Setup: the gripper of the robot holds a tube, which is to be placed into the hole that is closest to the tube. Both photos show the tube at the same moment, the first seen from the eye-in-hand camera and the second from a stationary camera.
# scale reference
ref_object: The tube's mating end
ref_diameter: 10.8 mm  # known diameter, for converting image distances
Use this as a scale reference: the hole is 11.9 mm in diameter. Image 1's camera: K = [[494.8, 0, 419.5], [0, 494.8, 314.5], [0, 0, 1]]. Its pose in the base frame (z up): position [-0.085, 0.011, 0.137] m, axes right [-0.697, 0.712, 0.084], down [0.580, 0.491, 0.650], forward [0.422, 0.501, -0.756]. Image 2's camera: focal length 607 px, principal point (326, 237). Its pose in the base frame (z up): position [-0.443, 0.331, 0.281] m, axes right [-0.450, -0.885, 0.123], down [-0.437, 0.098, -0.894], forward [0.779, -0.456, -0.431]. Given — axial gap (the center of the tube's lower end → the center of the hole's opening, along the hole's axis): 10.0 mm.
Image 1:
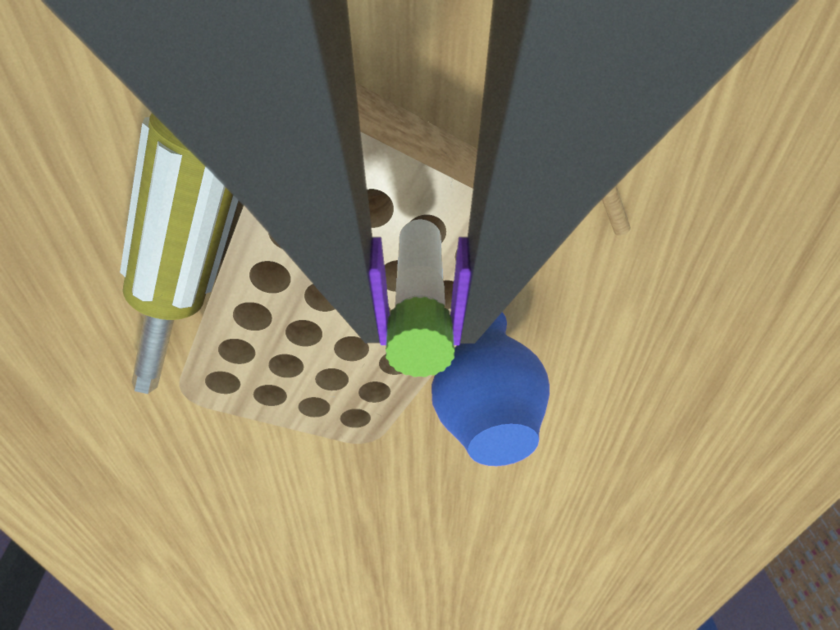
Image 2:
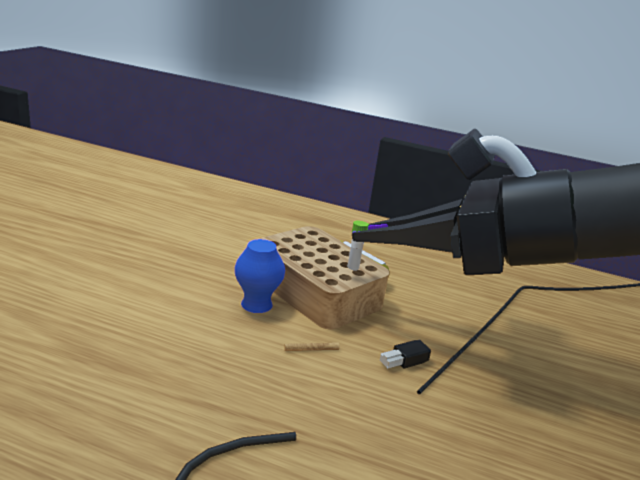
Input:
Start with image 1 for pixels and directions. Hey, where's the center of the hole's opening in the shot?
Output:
(425, 233)
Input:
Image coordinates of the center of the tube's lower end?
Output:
(420, 235)
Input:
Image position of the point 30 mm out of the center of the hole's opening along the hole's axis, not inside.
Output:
(437, 299)
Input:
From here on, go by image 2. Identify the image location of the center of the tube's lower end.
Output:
(353, 268)
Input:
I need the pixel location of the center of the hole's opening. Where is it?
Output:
(345, 277)
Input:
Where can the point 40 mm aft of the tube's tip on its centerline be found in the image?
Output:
(360, 226)
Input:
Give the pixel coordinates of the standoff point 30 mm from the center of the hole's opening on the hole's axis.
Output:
(349, 247)
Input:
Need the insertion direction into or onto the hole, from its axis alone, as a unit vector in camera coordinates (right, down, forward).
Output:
[-0.12, 0.89, 0.43]
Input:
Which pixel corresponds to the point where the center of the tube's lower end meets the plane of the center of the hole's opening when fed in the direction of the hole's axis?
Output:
(351, 277)
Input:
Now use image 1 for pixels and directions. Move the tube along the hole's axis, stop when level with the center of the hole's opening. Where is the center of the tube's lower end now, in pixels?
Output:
(416, 216)
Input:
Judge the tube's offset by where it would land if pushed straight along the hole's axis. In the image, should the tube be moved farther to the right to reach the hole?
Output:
Yes
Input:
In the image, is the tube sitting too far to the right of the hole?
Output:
No
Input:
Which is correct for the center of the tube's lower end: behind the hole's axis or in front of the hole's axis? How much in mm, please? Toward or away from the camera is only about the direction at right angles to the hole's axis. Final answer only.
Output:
in front, 5.6 mm
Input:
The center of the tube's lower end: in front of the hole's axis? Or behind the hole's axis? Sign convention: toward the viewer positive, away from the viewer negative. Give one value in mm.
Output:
+5.6
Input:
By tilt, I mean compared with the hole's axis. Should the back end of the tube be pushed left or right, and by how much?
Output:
Right, 5°
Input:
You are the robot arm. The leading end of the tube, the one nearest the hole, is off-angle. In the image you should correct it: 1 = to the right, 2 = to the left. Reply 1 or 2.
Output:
2
